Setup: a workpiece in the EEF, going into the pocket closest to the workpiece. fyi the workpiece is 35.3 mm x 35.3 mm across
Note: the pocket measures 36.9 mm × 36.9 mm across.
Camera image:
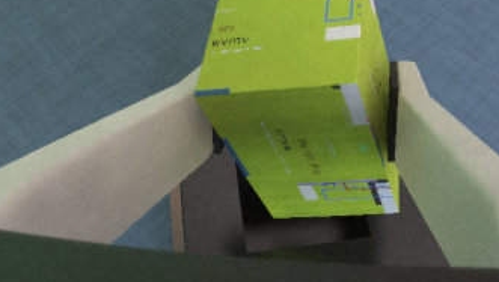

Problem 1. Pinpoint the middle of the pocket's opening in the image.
(299, 191)

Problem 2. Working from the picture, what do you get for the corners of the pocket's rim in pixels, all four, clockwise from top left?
(233, 149), (346, 137), (371, 236), (247, 252)

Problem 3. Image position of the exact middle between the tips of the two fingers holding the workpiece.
(312, 92)

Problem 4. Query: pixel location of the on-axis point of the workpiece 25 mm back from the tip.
(317, 111)

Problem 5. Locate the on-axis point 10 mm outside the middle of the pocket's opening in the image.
(300, 174)

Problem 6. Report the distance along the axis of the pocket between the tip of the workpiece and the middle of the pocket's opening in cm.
1.5 cm

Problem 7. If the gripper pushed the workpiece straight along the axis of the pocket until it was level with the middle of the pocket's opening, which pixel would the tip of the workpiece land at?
(334, 189)

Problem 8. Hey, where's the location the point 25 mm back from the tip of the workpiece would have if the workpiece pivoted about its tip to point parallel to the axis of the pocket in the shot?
(346, 106)

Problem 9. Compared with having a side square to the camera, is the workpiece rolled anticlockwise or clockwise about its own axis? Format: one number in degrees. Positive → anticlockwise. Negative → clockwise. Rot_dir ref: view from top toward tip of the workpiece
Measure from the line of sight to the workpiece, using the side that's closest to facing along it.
-23

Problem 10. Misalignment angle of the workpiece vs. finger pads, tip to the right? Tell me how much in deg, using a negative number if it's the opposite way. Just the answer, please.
11

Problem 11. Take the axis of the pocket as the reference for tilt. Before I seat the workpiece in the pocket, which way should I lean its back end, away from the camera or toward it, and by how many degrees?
Away from the camera, by 4 degrees.

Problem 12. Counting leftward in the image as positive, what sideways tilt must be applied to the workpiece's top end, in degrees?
-17°

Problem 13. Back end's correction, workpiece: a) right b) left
a

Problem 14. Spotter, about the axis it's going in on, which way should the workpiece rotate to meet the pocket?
Counterclockwise

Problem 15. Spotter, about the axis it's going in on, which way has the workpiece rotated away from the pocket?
Clockwise

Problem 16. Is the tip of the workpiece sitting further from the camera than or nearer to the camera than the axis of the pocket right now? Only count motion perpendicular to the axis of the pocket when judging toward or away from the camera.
Further

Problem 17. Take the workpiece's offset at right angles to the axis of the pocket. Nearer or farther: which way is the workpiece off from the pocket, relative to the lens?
Farther
